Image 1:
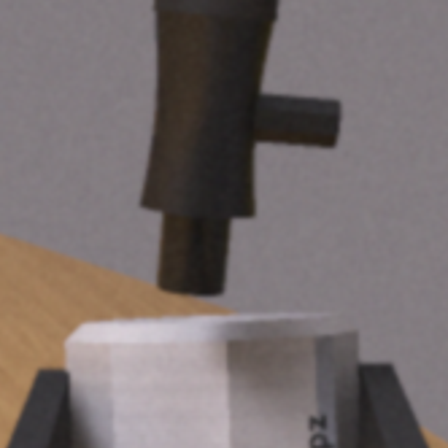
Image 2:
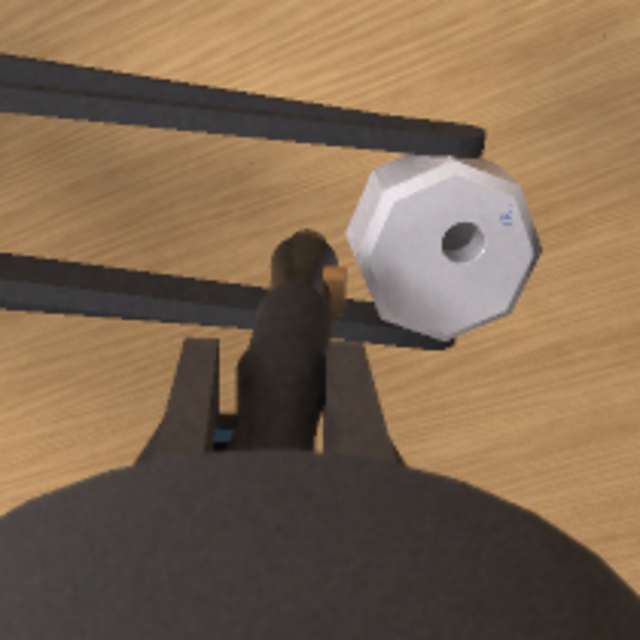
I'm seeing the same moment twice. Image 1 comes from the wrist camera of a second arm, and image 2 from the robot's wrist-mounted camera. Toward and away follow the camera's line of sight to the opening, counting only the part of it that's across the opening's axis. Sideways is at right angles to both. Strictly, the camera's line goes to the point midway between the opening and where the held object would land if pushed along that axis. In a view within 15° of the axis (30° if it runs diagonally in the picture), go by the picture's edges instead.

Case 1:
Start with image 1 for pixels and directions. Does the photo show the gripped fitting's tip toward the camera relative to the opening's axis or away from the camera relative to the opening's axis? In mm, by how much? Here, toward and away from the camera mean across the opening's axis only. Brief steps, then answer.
Image 1: tip at (190, 290), opening at (189, 319)
Image 2: tip at (308, 246), opening at (463, 243)
Let g be the gap along the axis, d the offset away from image 1's camera, and s the offset to the right in image 1
s ≈ 0.2 mm
In image 1 it looks 2.6 mm out along the axis: 1.0 g + 0.03 d = 2.6
In image 2 it looks -20.8 mm across the axis (right is positive): 0.78 d - 0.62 s = -20.8
Solving: g = 3.4 mm, d = -26.5 mm
So: toward, 26.5 mm

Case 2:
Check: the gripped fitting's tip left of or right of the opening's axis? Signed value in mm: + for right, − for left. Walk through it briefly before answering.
Tip at (190, 290), opening at (189, 319)
Gap along the axis ≈ 3.3 mm
Pushed straight in, it lands at (191, 326)
Its miss has a component of 2.3 px right
Scale that way ≈ 9.82 px/mm
Offset = 2.3 / 9.82 = 0.2 mm
So: 0.2

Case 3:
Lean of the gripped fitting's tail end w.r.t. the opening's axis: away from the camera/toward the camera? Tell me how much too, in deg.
toward, 9°

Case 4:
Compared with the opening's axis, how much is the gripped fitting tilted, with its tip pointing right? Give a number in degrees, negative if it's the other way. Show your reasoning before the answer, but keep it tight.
Tip at (190, 290)
20 mm back along its center line: (209, 72)
If it were straight, that would be at (182, 73)
The difference has a component of 27.1 px right
At about 10.95 px/mm, that's 27.1 / 10.95 = 2.5 mm
Its tail end leans asin(2.5 / 20) = 7° that way, so its tip points left
So: -7

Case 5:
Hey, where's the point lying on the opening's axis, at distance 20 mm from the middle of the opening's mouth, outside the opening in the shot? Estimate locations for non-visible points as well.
(182, 136)

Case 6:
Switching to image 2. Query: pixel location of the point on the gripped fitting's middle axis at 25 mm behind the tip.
(295, 318)

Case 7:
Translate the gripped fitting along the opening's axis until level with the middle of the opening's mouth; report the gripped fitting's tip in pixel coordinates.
(306, 240)

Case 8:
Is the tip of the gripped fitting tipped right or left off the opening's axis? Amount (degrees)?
right, 11°

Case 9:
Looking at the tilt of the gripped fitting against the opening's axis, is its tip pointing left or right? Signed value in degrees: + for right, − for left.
11
